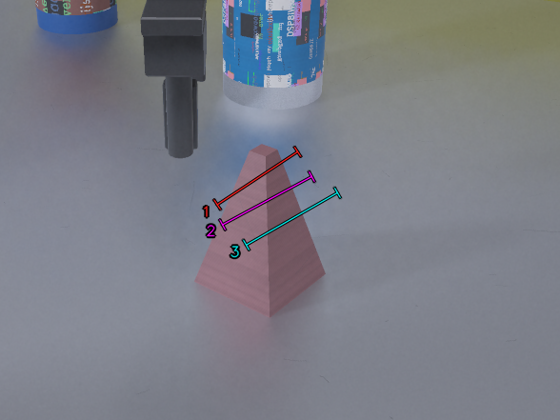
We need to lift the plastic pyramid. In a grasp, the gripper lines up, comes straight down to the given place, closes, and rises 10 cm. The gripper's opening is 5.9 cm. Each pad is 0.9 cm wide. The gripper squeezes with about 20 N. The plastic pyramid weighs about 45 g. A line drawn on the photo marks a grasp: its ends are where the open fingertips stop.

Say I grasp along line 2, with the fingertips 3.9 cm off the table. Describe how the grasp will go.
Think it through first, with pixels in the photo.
Open fingertips: (222, 224) and (311, 176)
Way in: clear.
The fingers overlap it by 2.6 cm from their tips.
Width at the pads: 2.2 cm
Once gripped, the pads press on it about 15° from head-on.
Weight: about 45 g
Center of mass: (261, 241), 0.0 cm horizontally from the middle of where it's gripped
The pads can hold that.
Answer: It's held firmly, and lifts cleanly.
